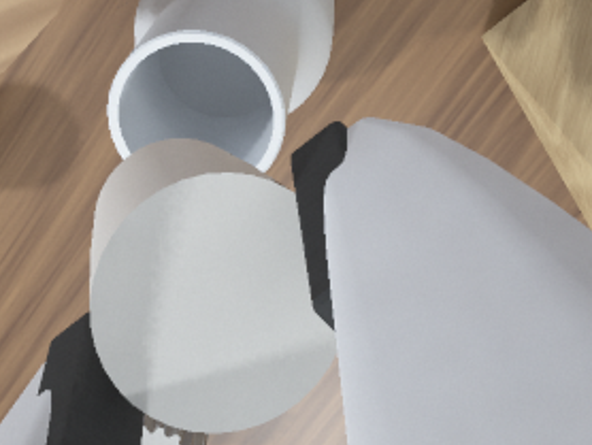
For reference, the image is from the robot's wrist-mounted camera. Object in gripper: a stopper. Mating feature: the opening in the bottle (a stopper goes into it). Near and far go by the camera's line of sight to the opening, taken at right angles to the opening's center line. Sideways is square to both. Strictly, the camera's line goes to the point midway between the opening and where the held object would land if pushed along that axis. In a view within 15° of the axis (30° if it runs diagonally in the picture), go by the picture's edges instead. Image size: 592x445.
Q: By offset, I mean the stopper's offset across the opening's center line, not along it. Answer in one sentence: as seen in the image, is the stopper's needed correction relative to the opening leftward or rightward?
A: Its needed correction is leftward.
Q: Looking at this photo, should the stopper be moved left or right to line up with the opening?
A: It should be moved left.
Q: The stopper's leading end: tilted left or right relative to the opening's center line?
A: Left
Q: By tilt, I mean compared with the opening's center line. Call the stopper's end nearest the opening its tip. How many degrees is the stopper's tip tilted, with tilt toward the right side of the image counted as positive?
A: -11°
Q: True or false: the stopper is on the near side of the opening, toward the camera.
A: False
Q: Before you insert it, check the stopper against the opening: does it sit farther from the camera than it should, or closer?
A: Farther
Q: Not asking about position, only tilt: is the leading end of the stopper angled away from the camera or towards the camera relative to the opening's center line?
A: Away
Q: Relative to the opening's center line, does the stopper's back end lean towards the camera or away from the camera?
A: Towards
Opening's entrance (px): (195, 117)
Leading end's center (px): (178, 221)
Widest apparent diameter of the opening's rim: 157 px
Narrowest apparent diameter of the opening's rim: 146 px
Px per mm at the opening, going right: 6.7
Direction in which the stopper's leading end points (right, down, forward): [-0.16, -0.04, 0.99]
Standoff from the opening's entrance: 28.3 mm
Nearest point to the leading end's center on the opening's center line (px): (160, 196)
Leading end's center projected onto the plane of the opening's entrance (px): (210, 138)
